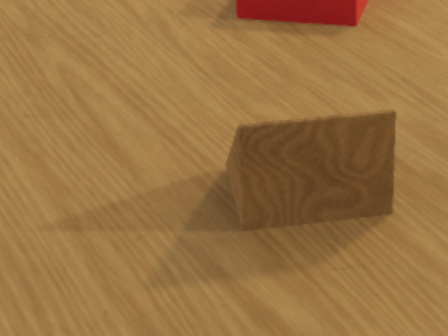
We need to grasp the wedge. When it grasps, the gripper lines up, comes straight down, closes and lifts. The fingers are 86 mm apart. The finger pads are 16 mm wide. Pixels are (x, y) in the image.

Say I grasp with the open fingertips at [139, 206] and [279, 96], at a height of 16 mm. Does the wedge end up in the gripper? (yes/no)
no
